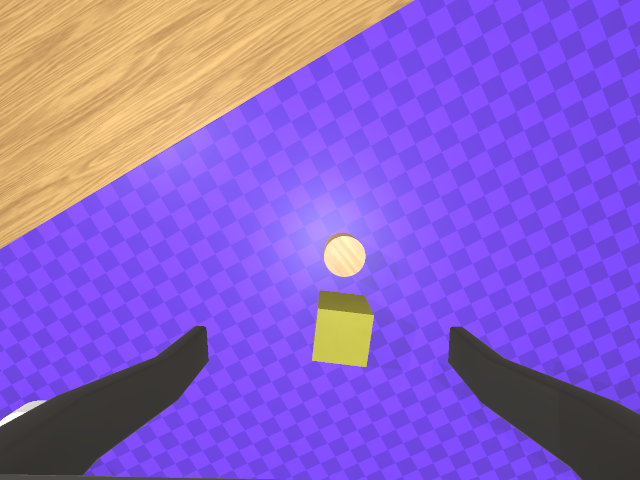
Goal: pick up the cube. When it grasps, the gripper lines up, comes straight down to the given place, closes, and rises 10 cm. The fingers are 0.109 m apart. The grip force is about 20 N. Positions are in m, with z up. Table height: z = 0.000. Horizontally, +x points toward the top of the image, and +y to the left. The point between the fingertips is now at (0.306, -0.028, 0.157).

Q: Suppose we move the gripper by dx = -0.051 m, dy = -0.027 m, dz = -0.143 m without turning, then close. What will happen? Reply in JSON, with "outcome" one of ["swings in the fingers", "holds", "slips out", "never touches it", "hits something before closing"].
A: {"outcome": "holds"}

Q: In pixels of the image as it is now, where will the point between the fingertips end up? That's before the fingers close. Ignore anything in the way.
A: (351, 316)

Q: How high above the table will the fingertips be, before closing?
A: 0.014 m

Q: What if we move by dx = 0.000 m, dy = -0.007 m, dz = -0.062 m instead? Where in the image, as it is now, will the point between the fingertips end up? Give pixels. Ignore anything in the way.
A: (336, 296)

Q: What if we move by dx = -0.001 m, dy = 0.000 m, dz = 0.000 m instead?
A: (326, 347)

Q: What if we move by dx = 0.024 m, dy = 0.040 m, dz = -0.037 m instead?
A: (259, 272)

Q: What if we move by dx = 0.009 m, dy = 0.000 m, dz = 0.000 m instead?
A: (326, 325)
